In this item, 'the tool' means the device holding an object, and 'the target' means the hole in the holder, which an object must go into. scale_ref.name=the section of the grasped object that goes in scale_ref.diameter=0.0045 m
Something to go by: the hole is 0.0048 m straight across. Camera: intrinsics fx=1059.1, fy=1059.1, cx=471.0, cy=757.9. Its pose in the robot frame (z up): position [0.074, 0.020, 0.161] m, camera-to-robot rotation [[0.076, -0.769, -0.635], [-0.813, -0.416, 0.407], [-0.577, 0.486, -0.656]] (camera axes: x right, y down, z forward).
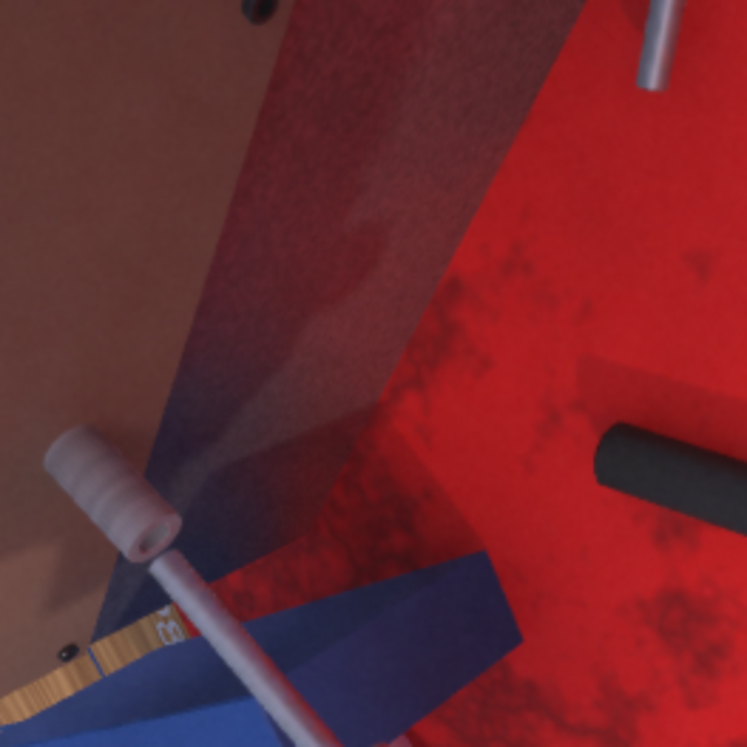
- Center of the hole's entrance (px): (155, 539)
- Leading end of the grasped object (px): (163, 560)
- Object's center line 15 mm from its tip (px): (238, 649)
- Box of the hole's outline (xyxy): [140, 525, 169, 552]
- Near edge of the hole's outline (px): (150, 533)
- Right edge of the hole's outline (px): (169, 527)
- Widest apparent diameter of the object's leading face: 35 px
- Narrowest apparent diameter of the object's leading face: 12 px
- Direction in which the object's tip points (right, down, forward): [-0.65, -0.76, 0.01]
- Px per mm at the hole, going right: 7.6
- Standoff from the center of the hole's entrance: 4 mm
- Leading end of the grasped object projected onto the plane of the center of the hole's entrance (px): (141, 537)
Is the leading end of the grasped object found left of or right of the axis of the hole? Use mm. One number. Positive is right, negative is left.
-1
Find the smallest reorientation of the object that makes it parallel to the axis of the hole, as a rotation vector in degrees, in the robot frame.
[0, 0, 4]
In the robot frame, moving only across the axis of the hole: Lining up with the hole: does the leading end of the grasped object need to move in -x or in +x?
-x
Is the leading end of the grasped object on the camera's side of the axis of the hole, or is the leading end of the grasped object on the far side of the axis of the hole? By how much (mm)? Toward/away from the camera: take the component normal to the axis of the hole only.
Camera's side, 3 mm
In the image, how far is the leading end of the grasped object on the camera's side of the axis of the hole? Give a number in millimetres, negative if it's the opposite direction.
3
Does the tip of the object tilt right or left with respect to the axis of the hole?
Right
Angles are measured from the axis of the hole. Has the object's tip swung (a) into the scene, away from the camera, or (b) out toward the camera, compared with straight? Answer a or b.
b
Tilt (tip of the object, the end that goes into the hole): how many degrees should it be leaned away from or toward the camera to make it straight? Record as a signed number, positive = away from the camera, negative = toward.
3°
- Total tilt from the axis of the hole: 4 deg
